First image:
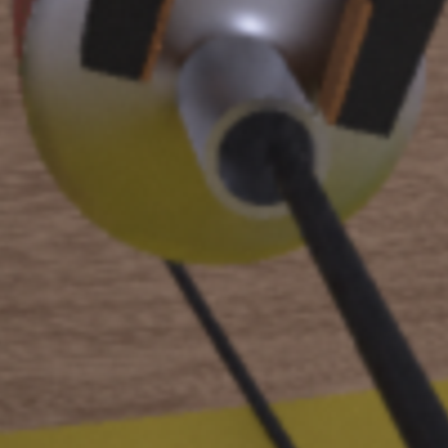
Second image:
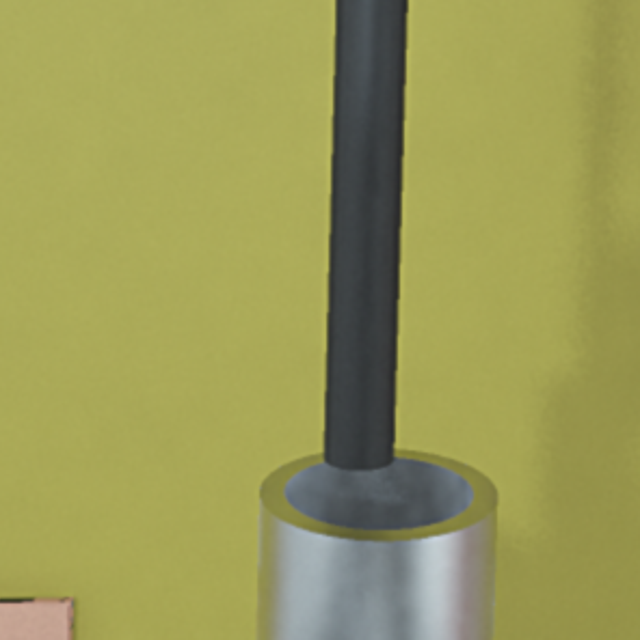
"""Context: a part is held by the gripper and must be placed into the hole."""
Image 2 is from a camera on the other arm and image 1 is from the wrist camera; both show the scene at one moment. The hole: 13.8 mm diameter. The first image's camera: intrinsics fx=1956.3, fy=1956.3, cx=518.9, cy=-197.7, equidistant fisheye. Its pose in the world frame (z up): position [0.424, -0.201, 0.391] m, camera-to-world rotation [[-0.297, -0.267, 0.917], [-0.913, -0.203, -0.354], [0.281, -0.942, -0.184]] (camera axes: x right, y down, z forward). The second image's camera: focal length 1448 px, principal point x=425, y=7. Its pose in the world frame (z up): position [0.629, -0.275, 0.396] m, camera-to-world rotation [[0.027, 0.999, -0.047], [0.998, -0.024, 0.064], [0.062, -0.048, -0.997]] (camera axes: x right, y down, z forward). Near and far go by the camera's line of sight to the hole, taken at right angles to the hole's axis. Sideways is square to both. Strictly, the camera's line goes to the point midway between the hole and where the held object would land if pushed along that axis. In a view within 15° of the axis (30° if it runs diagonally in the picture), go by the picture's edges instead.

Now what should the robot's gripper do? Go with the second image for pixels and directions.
It's lined up and straight, so slide it straight in.
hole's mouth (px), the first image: x=266, y=158
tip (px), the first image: x=284, y=157
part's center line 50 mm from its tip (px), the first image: x=360, y=303
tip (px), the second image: x=358, y=457
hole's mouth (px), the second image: x=379, y=490
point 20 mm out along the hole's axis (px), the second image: x=386, y=221
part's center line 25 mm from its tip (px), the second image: x=368, y=113
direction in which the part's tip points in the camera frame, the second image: [-0.03, 1.00, 0.06]
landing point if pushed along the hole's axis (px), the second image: x=357, y=499
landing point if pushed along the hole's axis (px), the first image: x=280, y=149
